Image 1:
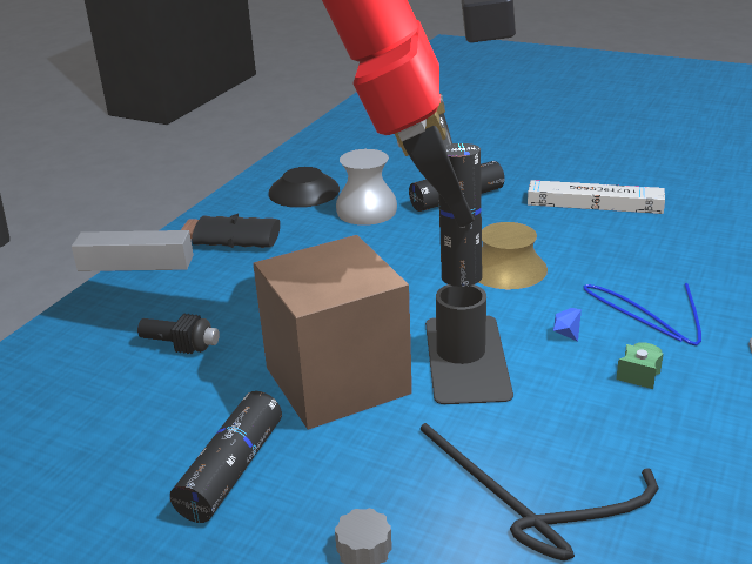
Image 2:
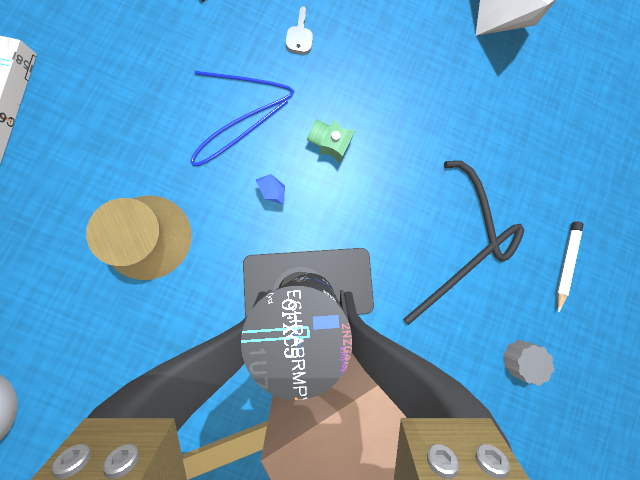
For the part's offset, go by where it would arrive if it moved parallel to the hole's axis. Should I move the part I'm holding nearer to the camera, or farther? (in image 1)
I should move it farther.
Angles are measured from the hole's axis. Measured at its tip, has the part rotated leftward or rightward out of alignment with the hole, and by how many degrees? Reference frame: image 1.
Rightward, 2°
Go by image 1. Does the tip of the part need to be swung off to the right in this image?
No.
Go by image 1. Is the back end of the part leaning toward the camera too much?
No
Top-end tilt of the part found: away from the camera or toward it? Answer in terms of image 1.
The top end is tilted 5° away from the camera.
